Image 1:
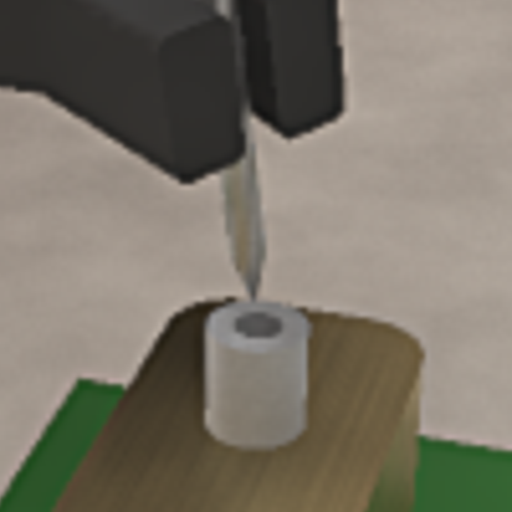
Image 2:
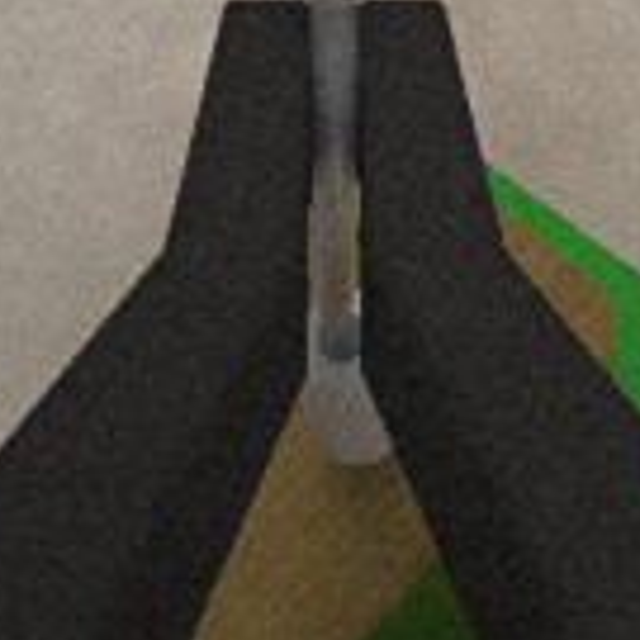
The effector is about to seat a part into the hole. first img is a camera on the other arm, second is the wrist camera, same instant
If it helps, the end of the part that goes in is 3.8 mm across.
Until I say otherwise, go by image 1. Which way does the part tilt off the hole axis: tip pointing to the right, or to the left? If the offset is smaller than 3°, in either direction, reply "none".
right
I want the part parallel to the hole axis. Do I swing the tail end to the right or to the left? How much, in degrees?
right, 7°
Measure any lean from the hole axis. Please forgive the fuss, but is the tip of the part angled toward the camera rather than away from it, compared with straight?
No
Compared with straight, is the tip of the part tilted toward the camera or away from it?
The tip is tilted 5° away from the camera.
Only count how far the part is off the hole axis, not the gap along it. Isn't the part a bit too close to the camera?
No
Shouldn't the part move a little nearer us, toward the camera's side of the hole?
Yes
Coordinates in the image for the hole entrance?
(258, 325)
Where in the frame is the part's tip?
(253, 298)
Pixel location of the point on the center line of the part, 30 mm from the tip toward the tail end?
(221, 35)
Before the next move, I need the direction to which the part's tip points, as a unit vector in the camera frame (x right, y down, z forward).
[0.08, 0.85, 0.53]
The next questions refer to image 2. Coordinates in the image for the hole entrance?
(342, 337)
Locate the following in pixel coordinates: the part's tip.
(334, 337)
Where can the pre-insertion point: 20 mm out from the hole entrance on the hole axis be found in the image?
(307, 188)
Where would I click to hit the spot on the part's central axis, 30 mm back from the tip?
(334, 94)
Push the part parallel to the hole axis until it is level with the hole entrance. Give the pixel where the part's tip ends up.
(338, 352)
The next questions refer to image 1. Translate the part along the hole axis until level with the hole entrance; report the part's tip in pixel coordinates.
(253, 317)
